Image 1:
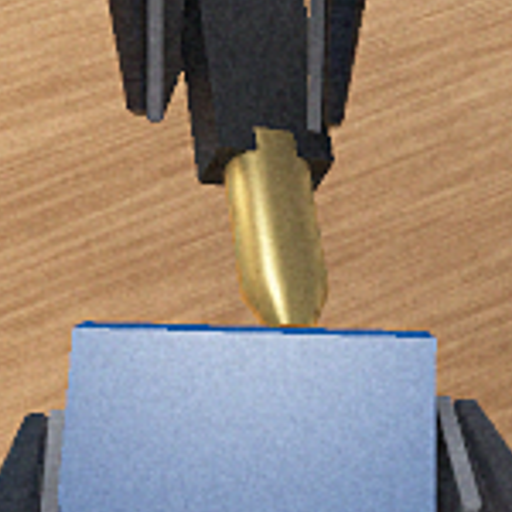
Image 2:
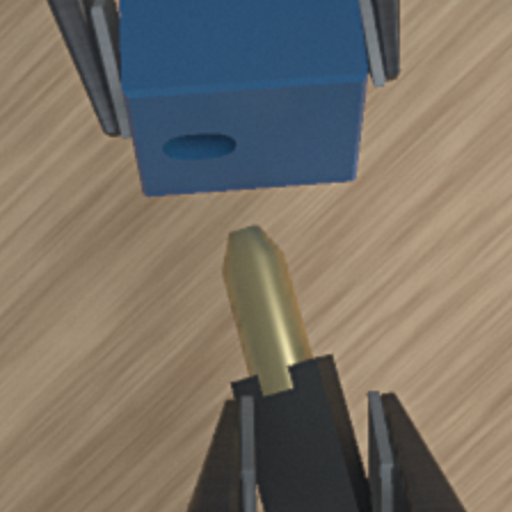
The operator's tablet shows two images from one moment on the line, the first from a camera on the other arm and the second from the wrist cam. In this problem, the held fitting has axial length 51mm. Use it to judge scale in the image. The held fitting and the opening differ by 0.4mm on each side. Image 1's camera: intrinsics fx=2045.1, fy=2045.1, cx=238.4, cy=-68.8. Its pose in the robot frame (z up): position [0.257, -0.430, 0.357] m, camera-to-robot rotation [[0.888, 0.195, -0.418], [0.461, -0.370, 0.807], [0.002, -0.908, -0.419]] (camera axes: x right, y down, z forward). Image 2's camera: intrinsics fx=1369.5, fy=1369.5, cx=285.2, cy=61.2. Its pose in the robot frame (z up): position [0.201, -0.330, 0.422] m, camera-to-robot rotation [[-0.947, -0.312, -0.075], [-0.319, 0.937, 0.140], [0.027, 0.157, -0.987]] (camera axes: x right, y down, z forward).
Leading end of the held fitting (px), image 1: (291, 333)
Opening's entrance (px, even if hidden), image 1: (337, 372)
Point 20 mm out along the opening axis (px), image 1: (343, 165)
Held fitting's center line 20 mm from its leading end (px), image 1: (265, 169)
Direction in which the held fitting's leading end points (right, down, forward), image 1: [0.12, 0.73, -0.67]
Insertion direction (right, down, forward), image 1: [-0.05, 0.90, -0.44]
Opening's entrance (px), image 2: (199, 147)
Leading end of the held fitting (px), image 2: (243, 229)
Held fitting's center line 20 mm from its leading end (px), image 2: (282, 370)
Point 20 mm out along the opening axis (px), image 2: (208, 288)
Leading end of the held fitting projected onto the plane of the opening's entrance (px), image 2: (240, 184)
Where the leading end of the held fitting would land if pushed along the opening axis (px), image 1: (288, 403)
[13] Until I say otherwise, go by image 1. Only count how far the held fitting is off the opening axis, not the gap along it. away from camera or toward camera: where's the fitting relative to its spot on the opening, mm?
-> away from camera, 13.0 mm
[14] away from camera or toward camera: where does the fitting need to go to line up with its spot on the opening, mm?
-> toward camera, 13.0 mm
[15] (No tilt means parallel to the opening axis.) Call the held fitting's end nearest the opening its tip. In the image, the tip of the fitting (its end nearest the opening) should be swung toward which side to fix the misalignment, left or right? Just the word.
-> left
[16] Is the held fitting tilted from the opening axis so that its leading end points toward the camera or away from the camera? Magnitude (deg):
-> 16 degrees toward
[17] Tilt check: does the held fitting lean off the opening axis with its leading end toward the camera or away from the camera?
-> Toward
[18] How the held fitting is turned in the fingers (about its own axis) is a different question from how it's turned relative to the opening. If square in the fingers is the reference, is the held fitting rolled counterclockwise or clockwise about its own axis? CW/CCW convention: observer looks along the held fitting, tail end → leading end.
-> Counterclockwise
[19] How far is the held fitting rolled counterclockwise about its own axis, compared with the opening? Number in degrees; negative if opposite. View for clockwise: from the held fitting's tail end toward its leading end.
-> 26
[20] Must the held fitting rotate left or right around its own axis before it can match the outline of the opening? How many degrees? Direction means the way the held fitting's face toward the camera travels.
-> 26 degrees left
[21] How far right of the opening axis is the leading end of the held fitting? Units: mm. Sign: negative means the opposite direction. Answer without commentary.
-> -4.5
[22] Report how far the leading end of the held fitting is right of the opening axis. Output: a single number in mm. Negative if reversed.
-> -4.5
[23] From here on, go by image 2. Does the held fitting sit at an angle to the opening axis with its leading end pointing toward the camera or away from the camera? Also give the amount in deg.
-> 16 degrees toward
